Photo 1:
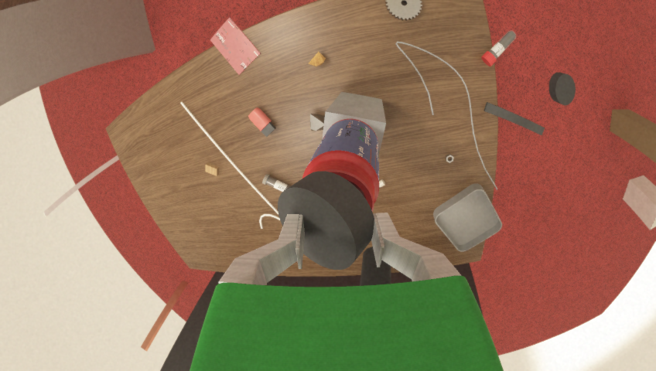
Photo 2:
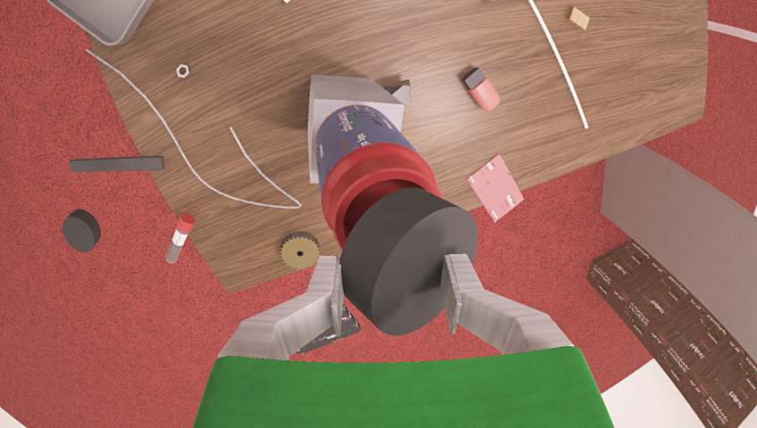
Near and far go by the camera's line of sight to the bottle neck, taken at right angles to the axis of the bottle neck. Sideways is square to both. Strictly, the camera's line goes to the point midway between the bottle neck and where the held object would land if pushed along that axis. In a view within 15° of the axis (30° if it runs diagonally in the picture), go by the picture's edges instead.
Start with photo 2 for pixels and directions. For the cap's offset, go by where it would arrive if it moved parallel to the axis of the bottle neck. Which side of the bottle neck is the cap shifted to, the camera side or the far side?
The far side, 3.9 mm.
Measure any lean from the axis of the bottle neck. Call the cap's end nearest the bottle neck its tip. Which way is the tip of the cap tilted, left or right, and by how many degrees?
Left, 25.0 degrees
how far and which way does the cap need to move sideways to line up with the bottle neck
2.9 mm right
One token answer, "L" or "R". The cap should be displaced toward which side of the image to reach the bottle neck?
R
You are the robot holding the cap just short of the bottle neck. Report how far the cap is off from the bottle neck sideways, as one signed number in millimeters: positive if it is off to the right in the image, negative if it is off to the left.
-2.9 mm
